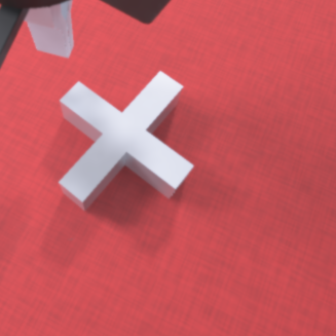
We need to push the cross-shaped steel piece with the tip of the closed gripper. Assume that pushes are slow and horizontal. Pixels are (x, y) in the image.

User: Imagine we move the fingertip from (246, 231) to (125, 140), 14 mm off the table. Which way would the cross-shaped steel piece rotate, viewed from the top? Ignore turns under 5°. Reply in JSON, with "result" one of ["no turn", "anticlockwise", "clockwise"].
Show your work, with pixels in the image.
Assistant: In the image, it goes mostly left.
The center of mass is at (123, 139).
The push's line passes through the center of mass.
Pushing left, through the center of mass, slides it with almost no turn.
Answer: {"result": "no turn"}
